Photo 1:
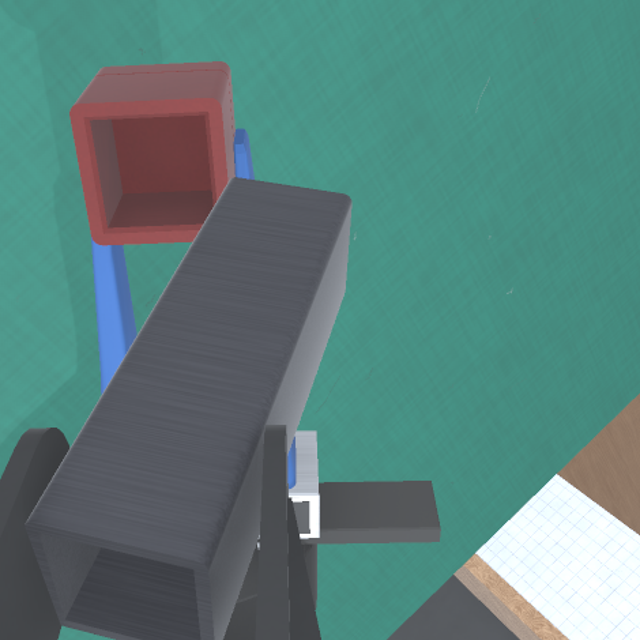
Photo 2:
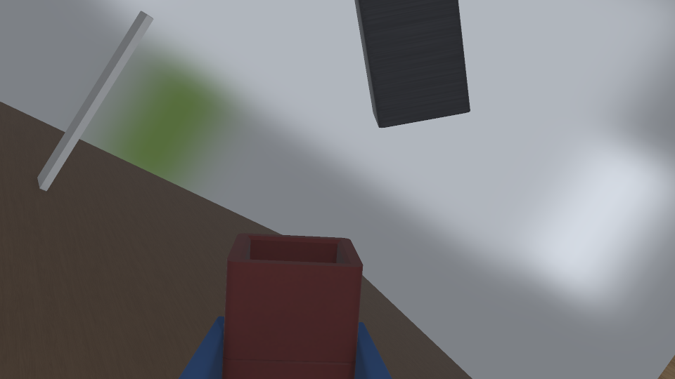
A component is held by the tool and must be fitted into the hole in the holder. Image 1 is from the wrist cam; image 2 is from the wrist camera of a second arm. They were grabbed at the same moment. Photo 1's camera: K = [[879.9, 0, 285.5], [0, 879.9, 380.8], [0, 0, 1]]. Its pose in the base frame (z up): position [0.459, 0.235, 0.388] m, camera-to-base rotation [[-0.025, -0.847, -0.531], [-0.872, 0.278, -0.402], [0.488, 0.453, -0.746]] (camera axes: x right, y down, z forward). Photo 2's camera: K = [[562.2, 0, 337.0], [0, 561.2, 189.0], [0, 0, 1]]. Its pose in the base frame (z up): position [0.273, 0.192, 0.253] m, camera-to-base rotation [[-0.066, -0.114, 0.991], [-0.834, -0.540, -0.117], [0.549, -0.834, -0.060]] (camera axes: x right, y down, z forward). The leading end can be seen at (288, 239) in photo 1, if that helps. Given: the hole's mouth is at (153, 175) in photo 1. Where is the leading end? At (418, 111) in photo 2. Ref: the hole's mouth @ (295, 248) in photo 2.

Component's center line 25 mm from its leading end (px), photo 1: (244, 335)
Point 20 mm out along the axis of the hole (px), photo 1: (139, 214)
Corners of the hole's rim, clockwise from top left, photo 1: (88, 121), (204, 116), (214, 225), (107, 229)
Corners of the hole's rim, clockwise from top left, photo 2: (250, 236), (337, 240), (346, 262), (243, 258)
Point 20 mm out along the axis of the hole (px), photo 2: (300, 163)
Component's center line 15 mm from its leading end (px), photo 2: (409, 46)
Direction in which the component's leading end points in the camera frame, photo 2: [0.18, 0.93, 0.31]
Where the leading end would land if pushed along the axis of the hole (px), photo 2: (406, 253)
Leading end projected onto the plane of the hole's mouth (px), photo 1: (289, 169)
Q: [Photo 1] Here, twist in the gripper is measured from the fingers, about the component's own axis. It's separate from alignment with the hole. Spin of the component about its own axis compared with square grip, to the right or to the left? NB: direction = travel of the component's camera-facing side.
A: Right
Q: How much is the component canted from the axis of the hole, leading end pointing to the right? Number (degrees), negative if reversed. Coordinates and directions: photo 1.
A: 11.8
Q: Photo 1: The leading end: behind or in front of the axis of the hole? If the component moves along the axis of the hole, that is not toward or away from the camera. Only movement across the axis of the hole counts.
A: In front
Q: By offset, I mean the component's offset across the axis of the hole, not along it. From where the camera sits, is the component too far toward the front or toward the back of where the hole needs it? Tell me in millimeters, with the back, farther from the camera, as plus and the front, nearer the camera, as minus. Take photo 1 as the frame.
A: -7.2 mm
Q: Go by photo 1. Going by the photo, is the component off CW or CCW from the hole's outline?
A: It's off 4.9° CW.
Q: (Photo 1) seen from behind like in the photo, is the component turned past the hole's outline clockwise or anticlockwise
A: clockwise
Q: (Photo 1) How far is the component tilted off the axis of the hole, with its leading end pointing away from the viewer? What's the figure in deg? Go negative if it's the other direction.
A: -13.7
